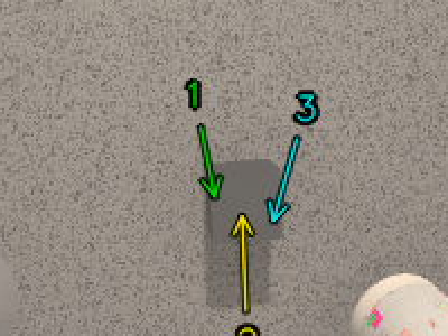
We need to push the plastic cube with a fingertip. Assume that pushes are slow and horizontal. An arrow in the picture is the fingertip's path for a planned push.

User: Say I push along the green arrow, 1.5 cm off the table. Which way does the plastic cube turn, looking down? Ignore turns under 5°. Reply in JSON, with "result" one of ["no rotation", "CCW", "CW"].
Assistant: {"result": "CCW"}
